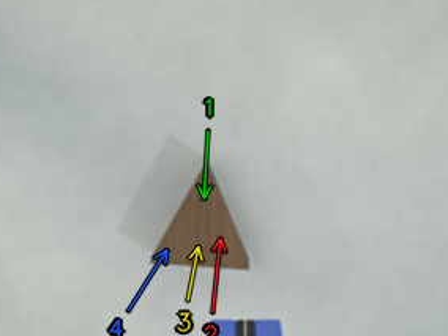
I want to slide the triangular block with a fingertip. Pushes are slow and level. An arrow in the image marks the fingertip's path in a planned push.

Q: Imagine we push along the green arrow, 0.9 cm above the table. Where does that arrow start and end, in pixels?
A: From [208, 130] to [204, 198]

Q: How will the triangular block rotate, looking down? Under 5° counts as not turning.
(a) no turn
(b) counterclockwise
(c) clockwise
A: a
